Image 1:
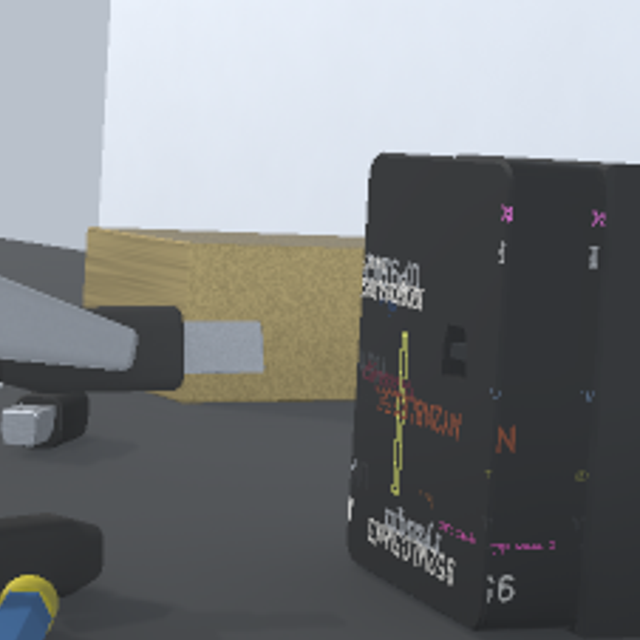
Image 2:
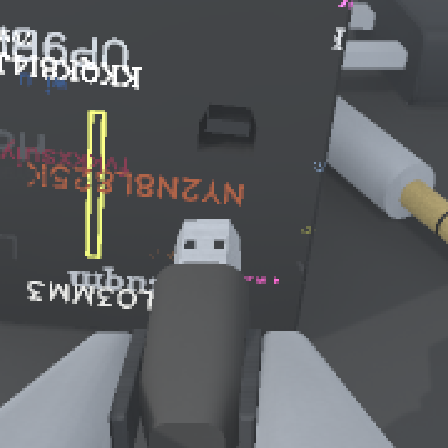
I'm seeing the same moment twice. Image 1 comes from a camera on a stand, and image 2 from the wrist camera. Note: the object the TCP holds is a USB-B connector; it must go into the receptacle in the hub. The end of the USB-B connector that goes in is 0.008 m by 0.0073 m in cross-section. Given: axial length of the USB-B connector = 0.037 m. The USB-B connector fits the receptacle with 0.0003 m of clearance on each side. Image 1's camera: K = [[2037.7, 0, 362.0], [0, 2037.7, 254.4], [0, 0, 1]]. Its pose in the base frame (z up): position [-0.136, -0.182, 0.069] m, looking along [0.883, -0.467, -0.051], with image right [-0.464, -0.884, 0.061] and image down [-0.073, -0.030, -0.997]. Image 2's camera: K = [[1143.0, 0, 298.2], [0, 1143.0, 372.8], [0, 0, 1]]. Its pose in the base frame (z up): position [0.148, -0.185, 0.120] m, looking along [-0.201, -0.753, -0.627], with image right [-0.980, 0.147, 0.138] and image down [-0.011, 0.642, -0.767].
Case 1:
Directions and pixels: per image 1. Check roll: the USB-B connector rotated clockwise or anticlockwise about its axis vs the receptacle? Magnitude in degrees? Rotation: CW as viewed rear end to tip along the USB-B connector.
Anticlockwise, 8.2°

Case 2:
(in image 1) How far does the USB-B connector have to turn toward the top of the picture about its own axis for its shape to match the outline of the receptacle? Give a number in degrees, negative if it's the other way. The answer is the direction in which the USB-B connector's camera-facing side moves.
-8.2

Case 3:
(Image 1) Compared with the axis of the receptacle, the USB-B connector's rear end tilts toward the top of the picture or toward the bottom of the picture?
Down

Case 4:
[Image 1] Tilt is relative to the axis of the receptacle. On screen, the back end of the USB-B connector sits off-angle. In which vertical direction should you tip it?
Up

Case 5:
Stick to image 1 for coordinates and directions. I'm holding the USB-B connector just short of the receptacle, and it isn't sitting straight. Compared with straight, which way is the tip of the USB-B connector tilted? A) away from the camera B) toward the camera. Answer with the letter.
B

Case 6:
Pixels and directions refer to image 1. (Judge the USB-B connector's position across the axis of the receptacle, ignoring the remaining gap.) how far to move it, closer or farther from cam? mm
closer, 2 mm
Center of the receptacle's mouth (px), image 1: (454,352)
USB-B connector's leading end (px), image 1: (256,347)
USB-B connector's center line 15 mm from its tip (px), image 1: (154,348)
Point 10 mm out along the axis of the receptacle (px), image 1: (392,351)
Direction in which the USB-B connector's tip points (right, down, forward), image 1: [0.94, 0.00, 0.34]
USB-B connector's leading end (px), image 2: (208,242)
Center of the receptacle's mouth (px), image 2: (228,130)
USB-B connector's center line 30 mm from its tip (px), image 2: (192,404)
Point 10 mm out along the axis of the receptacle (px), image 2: (227,163)
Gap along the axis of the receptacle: 30 mm
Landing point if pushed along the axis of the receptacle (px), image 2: (212,129)
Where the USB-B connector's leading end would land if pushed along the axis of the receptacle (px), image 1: (448,351)

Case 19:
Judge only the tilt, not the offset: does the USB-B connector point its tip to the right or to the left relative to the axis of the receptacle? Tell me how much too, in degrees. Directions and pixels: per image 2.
Right, 2.2°

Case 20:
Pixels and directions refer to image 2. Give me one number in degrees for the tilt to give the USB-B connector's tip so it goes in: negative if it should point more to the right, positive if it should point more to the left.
+2.2°

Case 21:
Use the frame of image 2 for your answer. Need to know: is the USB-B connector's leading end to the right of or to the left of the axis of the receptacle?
Left
